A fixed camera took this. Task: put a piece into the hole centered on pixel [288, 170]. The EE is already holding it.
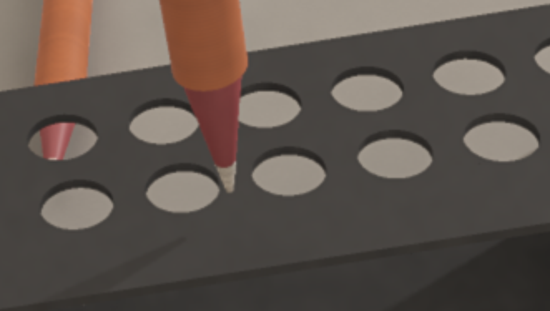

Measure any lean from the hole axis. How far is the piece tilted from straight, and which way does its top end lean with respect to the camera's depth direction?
3 degrees, top end toward the camera

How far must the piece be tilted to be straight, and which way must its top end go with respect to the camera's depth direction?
3 degrees, top end away from the camera

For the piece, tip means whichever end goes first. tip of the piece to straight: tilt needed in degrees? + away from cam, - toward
-3°

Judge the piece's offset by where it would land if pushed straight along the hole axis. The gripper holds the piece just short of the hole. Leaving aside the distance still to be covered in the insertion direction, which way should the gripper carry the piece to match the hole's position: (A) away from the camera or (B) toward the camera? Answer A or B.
A

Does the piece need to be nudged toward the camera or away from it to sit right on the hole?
Away from it

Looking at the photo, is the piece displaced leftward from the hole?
Yes

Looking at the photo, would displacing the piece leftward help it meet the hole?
No

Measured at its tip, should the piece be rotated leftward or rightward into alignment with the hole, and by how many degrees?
Leftward, 6°

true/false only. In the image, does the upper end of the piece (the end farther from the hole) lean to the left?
true
